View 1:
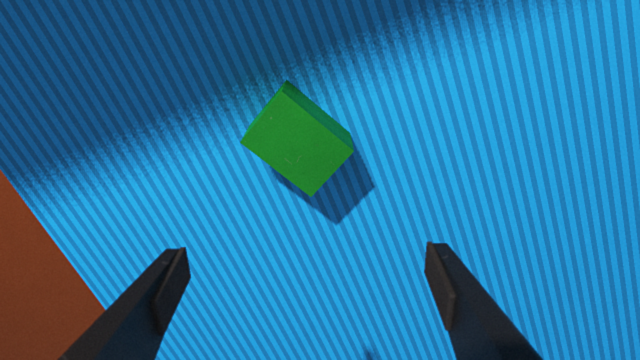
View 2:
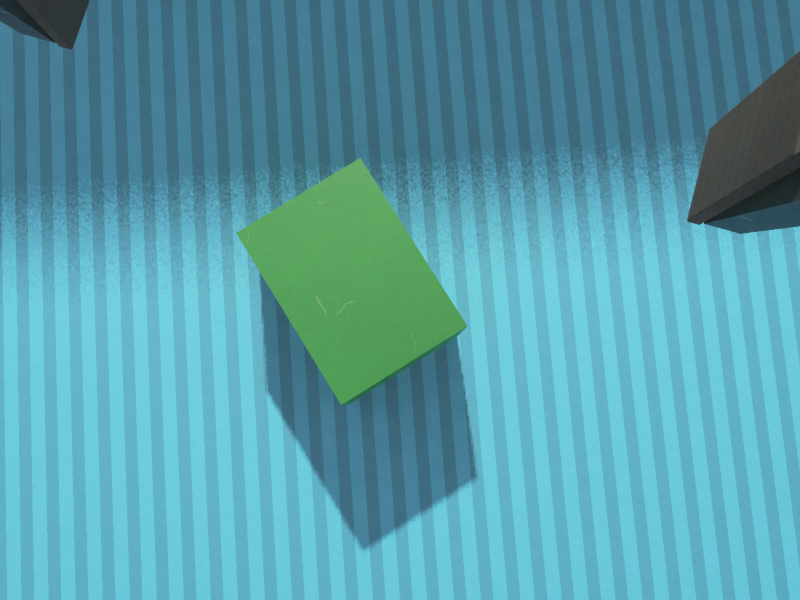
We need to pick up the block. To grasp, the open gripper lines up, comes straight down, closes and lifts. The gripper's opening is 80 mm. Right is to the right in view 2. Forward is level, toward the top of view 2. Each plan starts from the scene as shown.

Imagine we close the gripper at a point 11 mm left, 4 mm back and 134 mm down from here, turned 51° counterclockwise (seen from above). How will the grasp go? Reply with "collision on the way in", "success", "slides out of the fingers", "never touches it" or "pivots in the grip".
never touches it

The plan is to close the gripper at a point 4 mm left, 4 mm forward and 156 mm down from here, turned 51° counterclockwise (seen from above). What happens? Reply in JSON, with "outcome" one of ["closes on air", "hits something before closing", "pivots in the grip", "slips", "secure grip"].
{"outcome": "secure grip"}

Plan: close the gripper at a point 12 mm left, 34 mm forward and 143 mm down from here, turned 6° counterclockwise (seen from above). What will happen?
It slips out as the fingers close.

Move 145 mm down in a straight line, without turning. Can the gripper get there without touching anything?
No.

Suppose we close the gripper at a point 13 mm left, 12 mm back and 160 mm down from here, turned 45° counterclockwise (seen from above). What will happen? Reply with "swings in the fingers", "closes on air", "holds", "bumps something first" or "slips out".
holds

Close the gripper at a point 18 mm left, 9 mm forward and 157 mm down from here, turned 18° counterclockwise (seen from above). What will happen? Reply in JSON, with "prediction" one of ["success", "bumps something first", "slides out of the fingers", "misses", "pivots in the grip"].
{"prediction": "success"}

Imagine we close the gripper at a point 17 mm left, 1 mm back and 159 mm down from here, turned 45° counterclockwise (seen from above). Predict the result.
It's held firmly, and lifts cleanly.

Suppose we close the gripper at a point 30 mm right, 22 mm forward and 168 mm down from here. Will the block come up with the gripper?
No

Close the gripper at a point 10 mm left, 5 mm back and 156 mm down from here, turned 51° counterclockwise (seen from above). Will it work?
Yes

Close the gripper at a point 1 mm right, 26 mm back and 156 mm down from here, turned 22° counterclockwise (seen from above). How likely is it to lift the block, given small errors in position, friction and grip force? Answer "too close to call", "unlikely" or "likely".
too close to call

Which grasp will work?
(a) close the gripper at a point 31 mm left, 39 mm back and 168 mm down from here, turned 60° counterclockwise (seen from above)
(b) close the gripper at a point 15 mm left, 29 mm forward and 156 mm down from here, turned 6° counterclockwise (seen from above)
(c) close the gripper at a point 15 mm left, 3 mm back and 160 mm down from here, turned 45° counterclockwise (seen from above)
(c)
